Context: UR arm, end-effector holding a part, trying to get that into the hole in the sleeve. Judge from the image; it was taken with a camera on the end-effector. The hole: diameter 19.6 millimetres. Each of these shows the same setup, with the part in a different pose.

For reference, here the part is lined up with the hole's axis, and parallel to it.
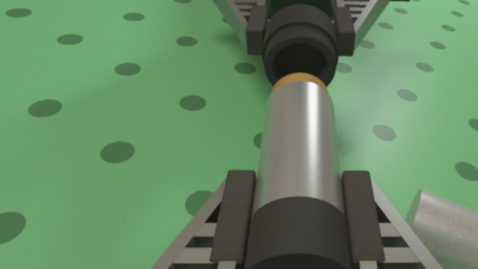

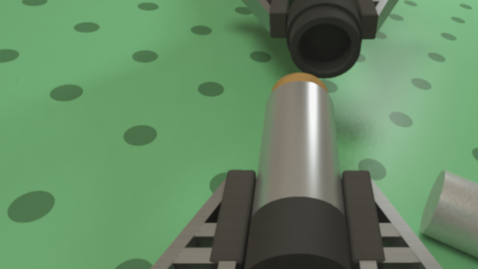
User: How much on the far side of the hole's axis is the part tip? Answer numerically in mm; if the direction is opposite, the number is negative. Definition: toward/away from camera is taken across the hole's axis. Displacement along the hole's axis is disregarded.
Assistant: 4.6

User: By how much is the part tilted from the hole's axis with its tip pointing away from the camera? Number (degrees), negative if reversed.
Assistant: 0.0

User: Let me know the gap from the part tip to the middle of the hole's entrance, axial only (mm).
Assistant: 21.8 mm

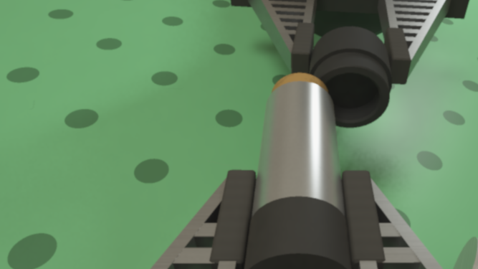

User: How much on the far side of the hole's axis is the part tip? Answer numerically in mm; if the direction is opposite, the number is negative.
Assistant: -1.1

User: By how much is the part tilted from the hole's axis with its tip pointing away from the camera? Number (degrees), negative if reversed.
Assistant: 0.9

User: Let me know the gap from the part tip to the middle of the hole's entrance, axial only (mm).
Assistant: 1.5 mm
